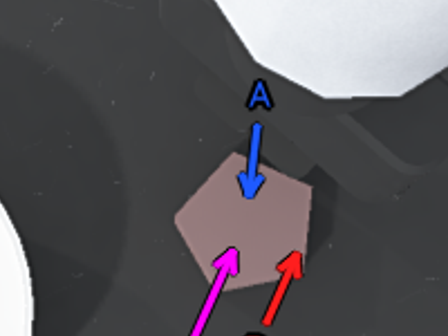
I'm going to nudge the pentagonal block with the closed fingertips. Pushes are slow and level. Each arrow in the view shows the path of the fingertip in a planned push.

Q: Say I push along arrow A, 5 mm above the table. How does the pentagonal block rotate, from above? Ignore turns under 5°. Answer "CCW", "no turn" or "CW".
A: no turn
